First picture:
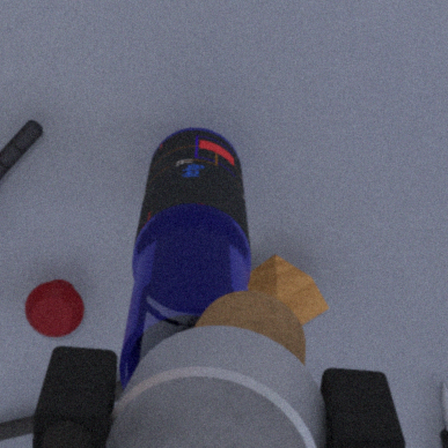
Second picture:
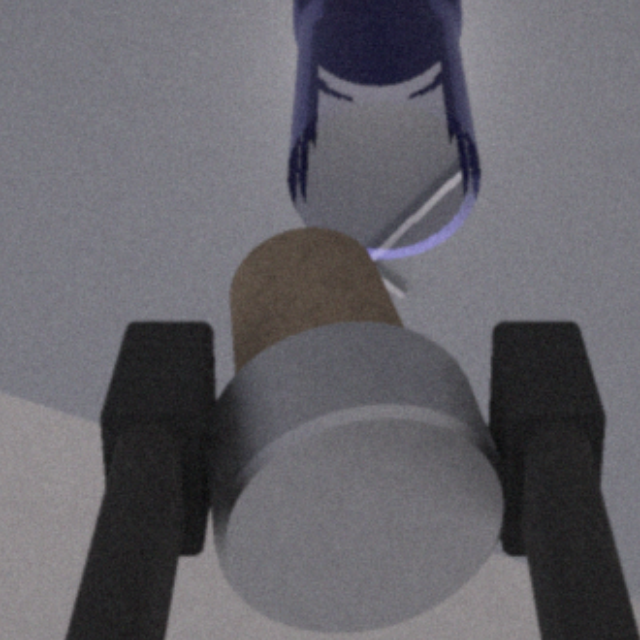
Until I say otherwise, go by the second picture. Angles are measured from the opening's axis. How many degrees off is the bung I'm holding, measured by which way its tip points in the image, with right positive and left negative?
-10.4°
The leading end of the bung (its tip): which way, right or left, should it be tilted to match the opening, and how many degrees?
Right, 10.4°
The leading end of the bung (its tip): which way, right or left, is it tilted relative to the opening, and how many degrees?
Left, 10.4°
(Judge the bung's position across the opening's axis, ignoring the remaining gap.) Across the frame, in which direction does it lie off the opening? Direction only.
left
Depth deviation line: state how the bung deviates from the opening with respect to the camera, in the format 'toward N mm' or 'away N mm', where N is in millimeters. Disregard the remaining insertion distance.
away 12 mm
